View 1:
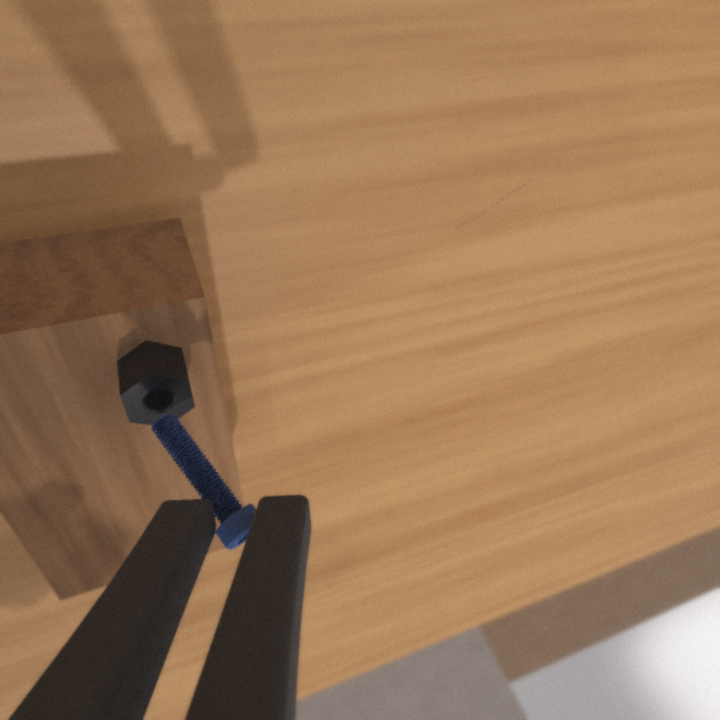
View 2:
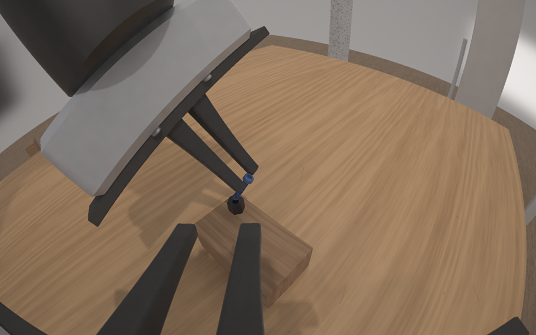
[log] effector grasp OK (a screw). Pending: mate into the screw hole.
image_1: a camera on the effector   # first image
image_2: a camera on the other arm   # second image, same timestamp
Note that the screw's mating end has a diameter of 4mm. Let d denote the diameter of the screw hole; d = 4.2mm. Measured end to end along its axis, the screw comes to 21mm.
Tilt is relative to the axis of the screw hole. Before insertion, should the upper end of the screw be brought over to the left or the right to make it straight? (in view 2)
left

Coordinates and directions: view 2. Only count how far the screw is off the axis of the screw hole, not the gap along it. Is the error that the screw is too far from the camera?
No

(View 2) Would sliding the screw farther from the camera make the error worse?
No

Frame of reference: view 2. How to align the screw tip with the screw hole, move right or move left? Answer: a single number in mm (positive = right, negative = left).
-0.4
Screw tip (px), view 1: (162, 421)
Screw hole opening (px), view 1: (159, 401)
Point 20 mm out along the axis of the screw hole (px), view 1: (176, 506)
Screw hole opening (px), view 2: (235, 200)
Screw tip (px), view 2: (235, 197)
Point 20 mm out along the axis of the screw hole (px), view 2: (230, 179)
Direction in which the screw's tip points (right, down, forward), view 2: [-0.48, 0.66, 0.57]
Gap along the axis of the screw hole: 3.7 mm
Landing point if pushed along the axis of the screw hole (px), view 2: (236, 201)
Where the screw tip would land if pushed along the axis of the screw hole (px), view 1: (159, 404)

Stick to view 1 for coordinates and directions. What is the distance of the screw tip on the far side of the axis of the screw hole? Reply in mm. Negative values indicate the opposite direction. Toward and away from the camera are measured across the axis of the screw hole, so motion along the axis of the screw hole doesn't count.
+0.7
